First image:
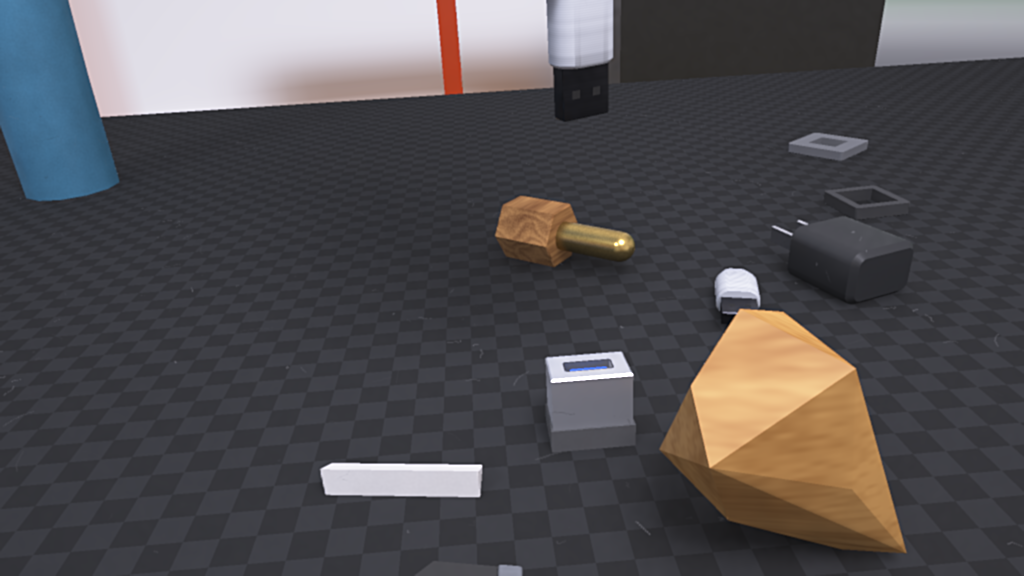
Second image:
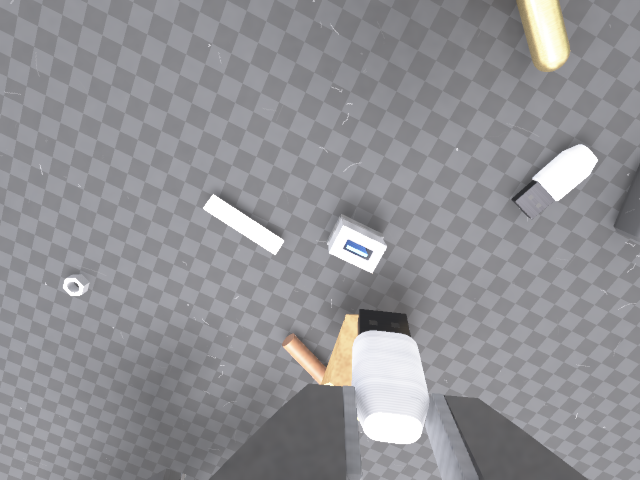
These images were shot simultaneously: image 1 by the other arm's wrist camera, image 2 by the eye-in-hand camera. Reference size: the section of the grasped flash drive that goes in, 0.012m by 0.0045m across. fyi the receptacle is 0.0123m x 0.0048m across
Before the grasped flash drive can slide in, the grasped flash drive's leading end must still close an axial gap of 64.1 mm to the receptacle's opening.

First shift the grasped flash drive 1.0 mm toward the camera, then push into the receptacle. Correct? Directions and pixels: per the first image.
Not yet. Tilt the grasped flash drive's back end 9 degrees away from the camera, pivoting on its tip. Twist it 22 degrees clockwise, as seen from its back end. Then make that move, and slide it straight in.
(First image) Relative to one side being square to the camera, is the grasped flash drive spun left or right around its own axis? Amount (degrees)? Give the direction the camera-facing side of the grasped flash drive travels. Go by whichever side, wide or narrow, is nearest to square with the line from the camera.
right, 31 degrees
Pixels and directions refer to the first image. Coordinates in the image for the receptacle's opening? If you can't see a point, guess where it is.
[587, 365]
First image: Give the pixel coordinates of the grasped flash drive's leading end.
[581, 115]
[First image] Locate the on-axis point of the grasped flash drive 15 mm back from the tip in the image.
[580, 48]
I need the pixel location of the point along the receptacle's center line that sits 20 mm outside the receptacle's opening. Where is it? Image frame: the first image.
[586, 294]
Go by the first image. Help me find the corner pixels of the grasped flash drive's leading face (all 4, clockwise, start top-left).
[554, 118], [598, 108], [608, 113], [563, 122]
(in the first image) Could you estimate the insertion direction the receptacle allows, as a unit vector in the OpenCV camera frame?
[0.06, 0.93, 0.36]
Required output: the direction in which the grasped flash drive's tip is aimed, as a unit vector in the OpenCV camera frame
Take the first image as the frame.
[0.07, 0.86, 0.50]
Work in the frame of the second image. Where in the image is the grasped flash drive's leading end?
[381, 318]
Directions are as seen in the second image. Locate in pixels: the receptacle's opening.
[358, 250]
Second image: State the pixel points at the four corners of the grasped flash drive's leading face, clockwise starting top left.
[359, 308], [406, 313], [403, 327], [357, 322]
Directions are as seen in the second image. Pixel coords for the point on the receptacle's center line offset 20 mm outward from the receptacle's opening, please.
[362, 265]
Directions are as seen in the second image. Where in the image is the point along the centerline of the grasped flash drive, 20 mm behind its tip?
[387, 373]
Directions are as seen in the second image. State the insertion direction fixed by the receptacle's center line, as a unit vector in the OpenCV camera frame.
[0.01, -0.26, 0.97]
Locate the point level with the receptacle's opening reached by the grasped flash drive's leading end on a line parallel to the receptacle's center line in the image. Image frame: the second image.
[359, 247]
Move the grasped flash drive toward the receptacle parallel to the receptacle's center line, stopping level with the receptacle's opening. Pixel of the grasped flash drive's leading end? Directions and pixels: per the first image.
[587, 363]
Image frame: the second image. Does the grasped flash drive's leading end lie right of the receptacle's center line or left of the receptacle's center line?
right
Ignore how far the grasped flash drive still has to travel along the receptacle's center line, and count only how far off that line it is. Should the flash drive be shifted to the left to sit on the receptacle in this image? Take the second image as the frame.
Yes
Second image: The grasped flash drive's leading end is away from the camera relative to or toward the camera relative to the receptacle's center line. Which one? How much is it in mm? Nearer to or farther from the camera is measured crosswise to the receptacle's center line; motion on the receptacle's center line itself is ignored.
toward, 0.8 mm
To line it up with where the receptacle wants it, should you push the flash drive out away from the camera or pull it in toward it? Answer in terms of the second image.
Push out
